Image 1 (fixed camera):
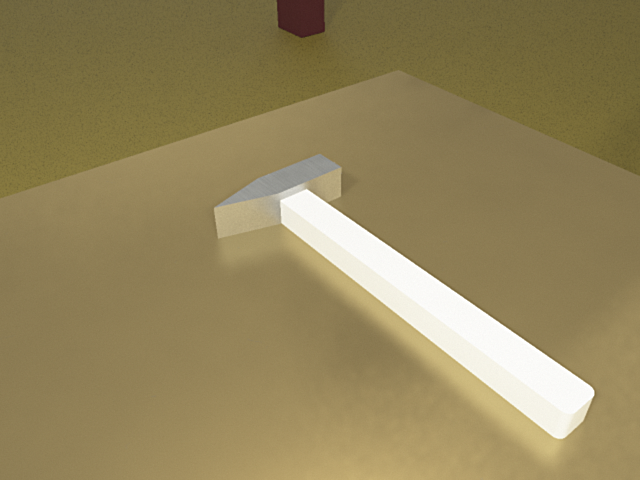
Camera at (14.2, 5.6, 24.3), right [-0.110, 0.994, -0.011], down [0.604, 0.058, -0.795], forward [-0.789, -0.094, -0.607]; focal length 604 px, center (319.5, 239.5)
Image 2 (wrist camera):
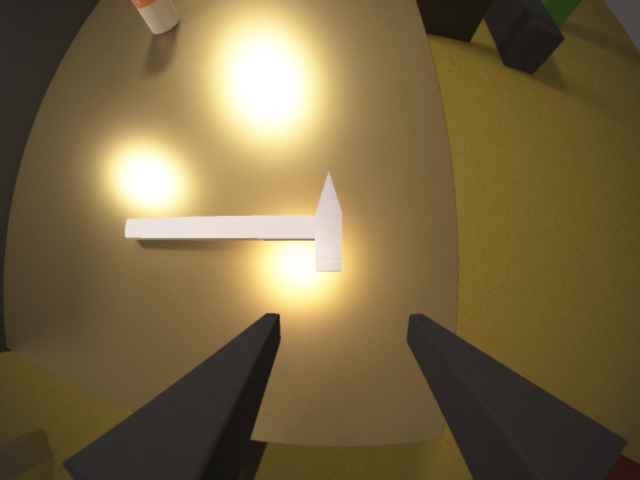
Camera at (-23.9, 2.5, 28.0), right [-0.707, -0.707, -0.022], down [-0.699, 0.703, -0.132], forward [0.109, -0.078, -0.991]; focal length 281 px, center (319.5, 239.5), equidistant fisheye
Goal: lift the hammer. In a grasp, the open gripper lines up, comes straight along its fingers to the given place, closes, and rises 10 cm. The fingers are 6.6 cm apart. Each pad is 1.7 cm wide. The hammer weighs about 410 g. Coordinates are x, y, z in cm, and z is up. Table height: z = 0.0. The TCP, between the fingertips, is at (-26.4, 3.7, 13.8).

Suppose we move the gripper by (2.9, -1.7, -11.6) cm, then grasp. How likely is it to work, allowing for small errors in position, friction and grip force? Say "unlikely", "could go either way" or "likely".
could go either way

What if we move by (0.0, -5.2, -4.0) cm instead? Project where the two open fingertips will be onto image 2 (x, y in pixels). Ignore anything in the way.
(346, 260) and (441, 260)

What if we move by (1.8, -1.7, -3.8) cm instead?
(289, 278) and (391, 279)

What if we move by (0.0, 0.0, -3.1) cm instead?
(288, 318) and (394, 319)

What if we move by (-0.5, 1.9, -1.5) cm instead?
(268, 350) and (383, 352)
